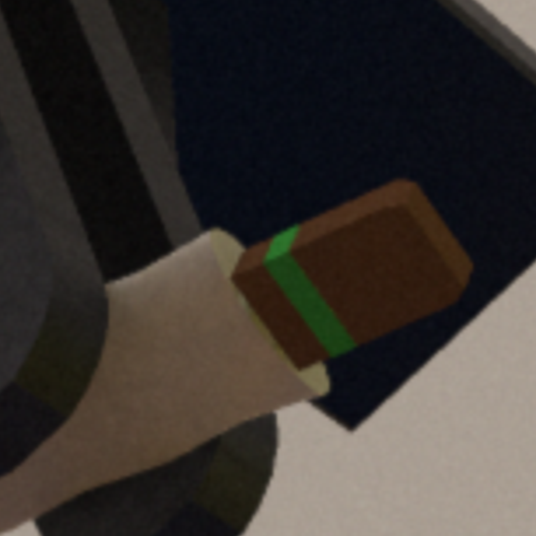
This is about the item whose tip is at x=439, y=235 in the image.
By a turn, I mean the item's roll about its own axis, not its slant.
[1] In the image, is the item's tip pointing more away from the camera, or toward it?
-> Toward
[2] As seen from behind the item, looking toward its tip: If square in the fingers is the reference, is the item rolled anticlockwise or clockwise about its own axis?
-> Anticlockwise
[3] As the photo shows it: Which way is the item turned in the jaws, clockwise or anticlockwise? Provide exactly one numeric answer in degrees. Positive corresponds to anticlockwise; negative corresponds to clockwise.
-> -24
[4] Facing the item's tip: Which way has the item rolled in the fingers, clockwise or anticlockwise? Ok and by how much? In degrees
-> Clockwise, 24°
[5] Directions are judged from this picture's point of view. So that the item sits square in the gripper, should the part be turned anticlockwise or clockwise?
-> Anticlockwise
